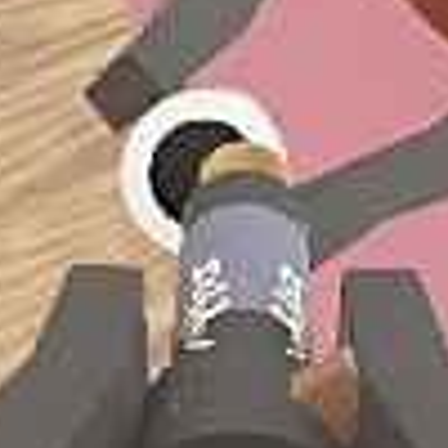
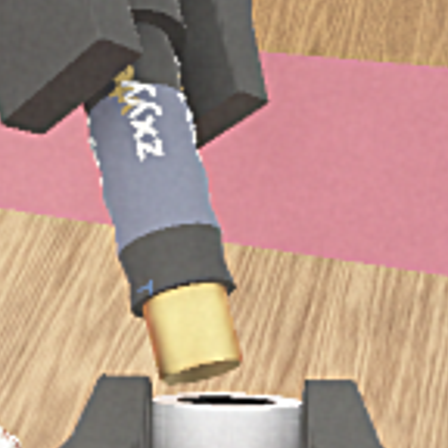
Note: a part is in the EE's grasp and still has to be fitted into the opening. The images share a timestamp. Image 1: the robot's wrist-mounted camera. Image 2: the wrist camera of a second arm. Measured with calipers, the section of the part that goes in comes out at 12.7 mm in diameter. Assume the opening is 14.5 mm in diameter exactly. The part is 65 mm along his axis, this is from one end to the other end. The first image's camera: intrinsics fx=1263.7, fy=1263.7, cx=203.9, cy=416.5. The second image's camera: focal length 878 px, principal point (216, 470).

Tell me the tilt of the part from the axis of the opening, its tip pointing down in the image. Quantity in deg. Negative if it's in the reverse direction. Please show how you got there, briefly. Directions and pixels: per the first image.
Tip at (244, 182)
50 mm back along its center line: (240, 417)
If it were straight, that would be at (258, 246)
The difference has a component of 179.0 px down in the image
At about 9.74 px/mm, that's 179.0 / 9.74 = 18.4 mm
Its rear end leans asin(18.4 / 50) = 22° that way, so its tip points up in the image
So: -22
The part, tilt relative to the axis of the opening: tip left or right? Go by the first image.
right
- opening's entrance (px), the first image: (204, 175)
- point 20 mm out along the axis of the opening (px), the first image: (203, 194)
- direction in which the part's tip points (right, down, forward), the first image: [0.03, -0.63, 0.78]
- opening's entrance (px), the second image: (226, 400)
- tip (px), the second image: (202, 372)
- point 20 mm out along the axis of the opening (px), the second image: (230, 266)
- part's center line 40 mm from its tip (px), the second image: (138, 119)
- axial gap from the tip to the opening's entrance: 4.4 mm
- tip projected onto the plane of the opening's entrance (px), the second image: (201, 402)
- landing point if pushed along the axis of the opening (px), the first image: (243, 178)
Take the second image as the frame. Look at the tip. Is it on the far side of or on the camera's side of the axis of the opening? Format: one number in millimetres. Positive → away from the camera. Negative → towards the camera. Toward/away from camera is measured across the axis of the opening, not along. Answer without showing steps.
-3.9
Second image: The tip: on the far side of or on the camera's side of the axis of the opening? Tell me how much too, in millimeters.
camera's side, 3.9 mm
